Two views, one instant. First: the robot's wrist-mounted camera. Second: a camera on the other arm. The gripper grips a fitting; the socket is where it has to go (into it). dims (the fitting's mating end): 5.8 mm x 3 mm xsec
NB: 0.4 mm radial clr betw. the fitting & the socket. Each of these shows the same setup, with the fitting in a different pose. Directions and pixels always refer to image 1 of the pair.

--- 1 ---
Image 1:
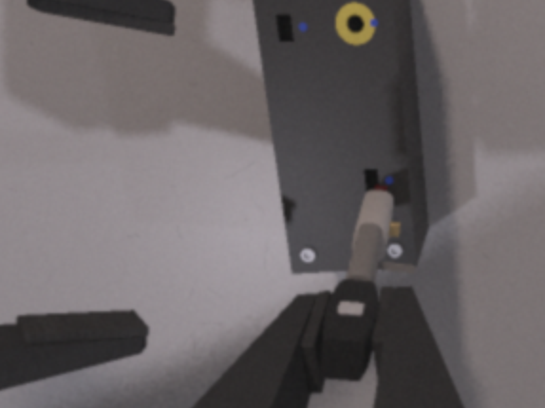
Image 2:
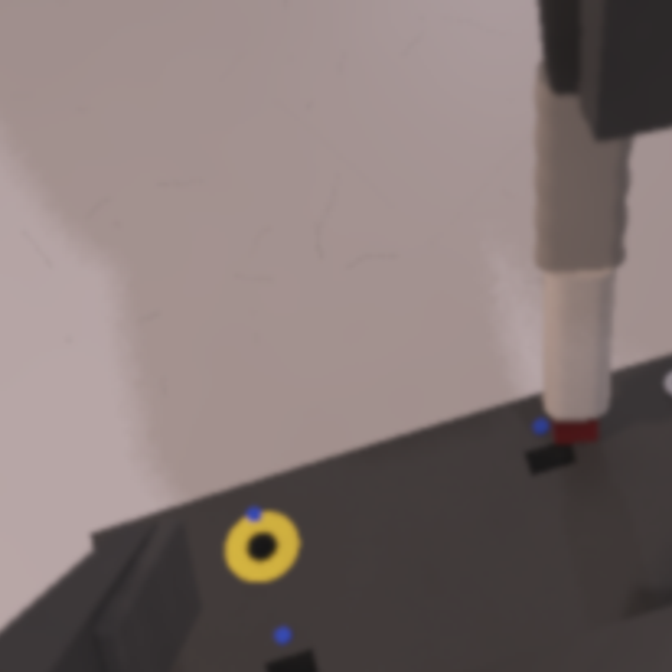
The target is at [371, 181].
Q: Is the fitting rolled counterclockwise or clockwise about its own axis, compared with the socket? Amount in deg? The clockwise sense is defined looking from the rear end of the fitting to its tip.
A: clockwise, 11°
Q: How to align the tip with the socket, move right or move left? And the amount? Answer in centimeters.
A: left, 0.2 cm

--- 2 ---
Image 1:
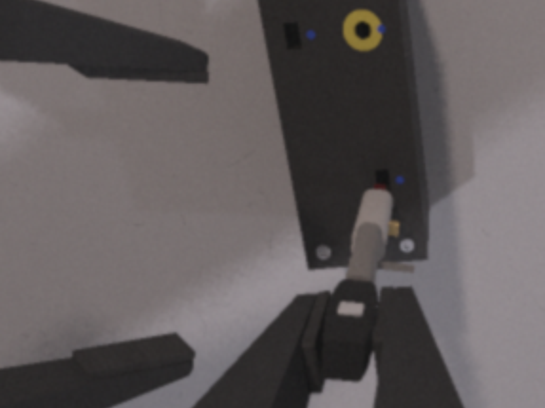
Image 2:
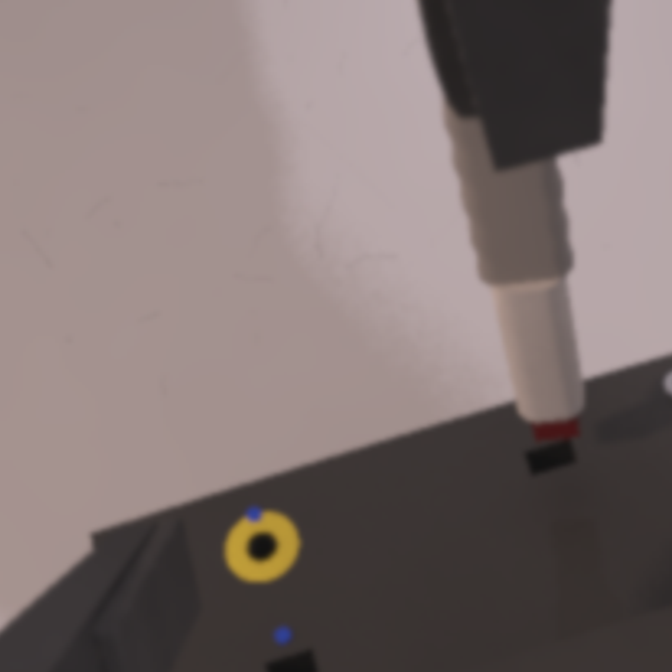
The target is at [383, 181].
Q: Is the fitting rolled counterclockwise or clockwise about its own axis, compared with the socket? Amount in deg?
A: clockwise, 12°
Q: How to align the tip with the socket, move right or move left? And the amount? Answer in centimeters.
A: 0.0 cm

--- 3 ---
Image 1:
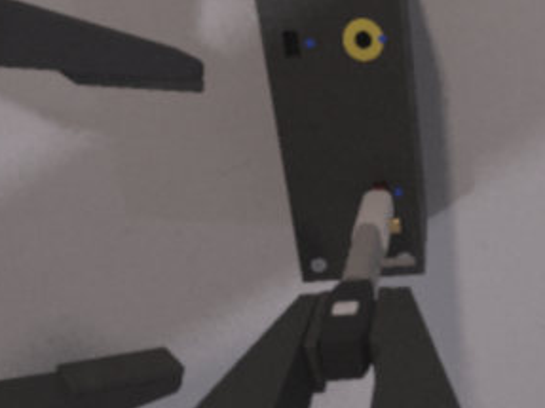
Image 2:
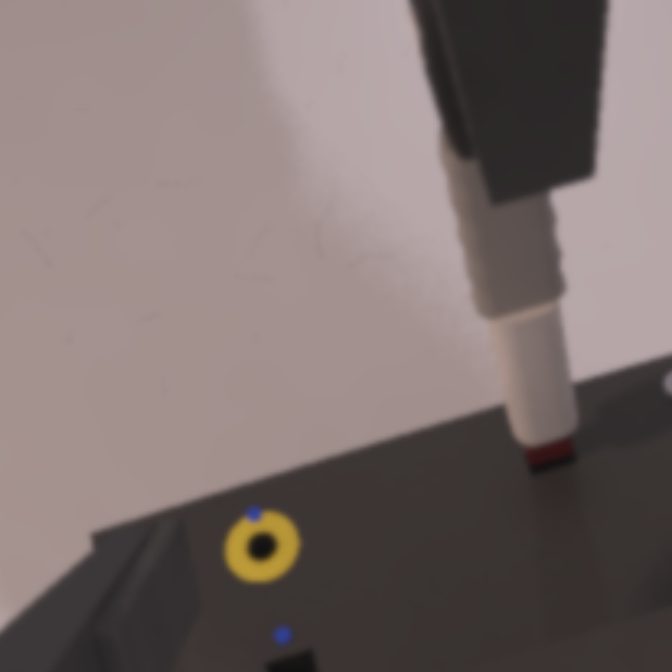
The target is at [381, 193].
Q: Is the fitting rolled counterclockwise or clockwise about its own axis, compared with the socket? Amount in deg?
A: 0°
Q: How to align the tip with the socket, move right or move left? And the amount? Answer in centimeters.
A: 0.0 cm

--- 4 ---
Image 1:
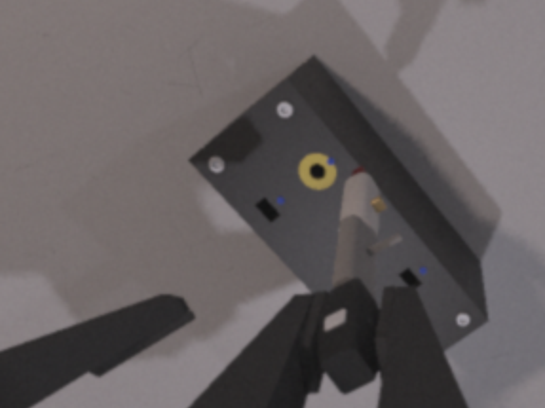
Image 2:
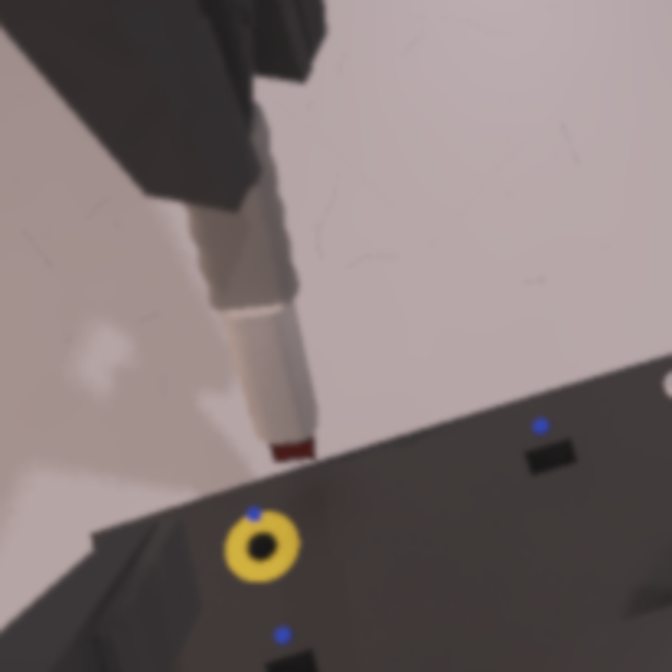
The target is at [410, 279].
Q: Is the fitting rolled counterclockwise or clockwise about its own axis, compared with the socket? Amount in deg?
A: clockwise, 9°
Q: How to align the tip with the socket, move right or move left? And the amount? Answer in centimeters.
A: right, 1.8 cm

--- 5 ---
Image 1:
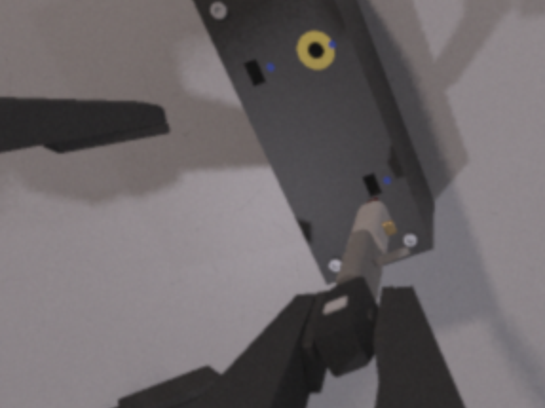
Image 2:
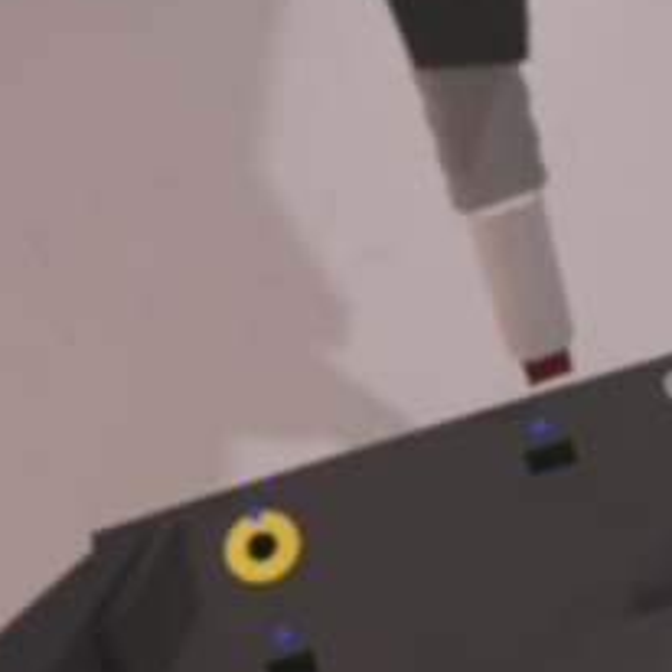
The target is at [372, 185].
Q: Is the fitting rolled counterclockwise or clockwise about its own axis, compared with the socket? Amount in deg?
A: counterclockwise, 2°
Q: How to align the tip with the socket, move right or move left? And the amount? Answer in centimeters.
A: left, 0.3 cm

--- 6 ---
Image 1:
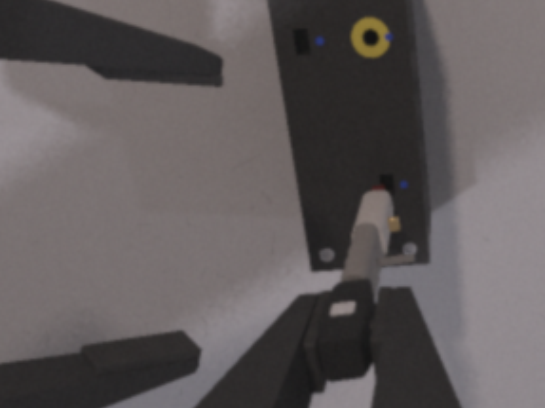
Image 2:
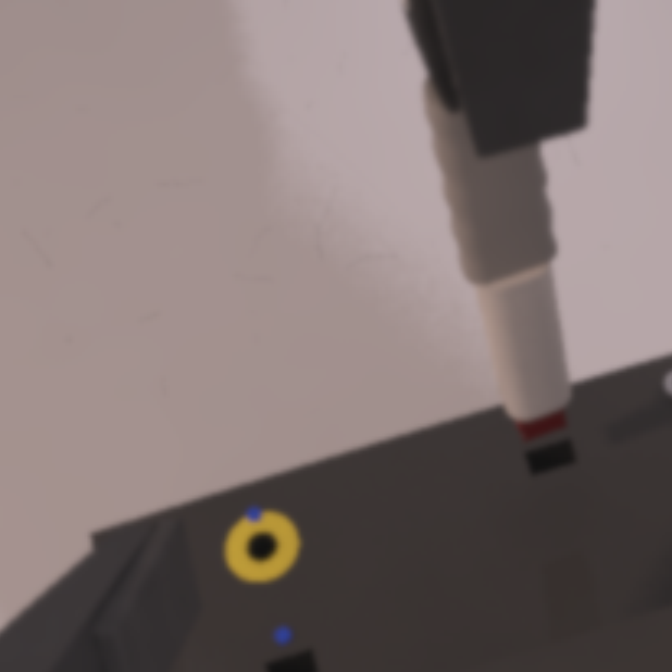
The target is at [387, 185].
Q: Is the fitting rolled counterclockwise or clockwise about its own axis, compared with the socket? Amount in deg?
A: counterclockwise, 4°
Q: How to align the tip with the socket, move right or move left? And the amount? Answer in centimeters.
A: right, 0.1 cm
